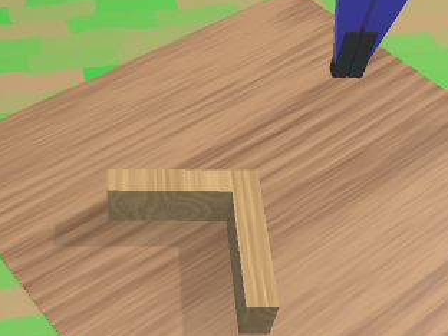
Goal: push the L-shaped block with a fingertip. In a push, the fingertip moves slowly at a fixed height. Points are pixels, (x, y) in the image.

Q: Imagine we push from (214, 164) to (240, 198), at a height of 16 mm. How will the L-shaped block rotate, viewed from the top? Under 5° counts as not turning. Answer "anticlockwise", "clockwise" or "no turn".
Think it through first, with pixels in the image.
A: In the image, it goes mostly down.
The center of mass is at (212, 224).
The push's line passes right of the center of mass.
Pushing down, right of the center of mass, turns it clockwise.
Answer: clockwise
